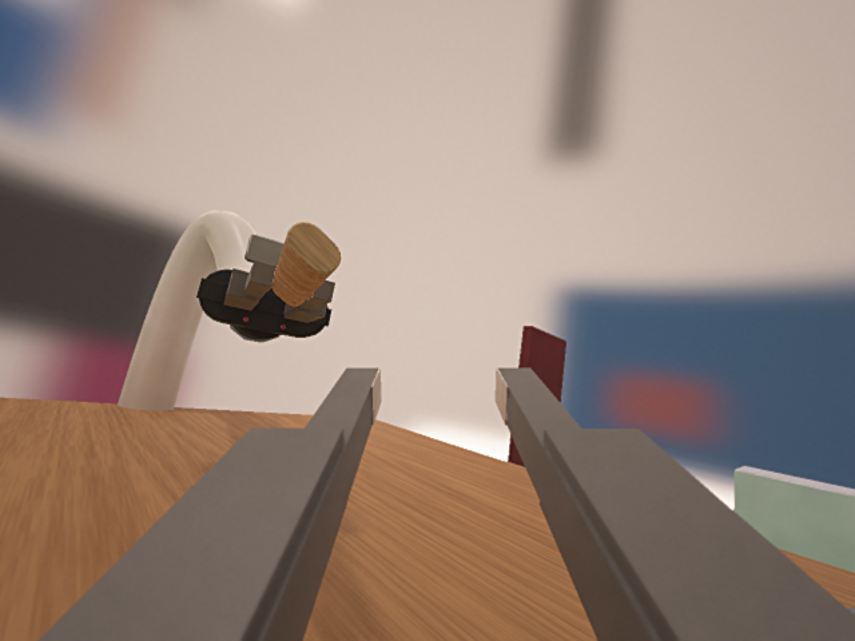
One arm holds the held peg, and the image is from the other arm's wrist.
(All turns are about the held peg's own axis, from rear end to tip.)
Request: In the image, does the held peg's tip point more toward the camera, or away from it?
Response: Toward
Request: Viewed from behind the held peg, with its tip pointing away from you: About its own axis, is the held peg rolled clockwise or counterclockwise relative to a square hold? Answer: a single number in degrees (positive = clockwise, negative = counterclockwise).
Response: -31
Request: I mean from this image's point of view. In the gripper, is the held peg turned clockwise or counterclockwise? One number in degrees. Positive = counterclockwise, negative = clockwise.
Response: -31
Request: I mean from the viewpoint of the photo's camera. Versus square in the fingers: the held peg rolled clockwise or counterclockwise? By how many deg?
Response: Clockwise, 31 deg
